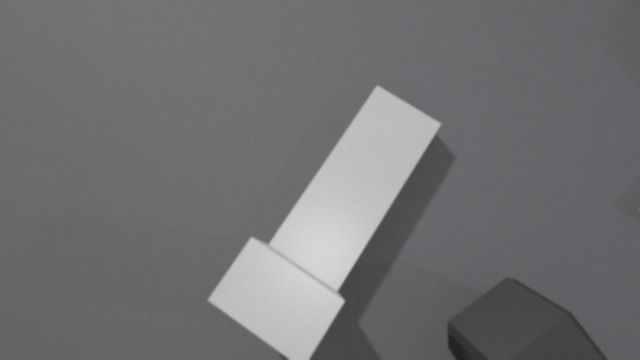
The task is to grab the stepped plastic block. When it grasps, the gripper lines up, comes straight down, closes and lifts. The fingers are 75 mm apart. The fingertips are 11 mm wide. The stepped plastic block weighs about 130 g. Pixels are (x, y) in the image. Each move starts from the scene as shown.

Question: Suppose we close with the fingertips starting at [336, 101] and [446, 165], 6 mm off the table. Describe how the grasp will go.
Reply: It's held firmly, and lifts cleanly.

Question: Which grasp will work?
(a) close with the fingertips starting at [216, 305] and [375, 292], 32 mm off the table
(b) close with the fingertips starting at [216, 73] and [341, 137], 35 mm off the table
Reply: (a)

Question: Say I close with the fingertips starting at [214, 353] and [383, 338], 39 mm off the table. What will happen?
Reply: It slips out as the fingers close.

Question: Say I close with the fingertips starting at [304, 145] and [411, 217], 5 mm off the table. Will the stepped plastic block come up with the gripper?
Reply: Yes.
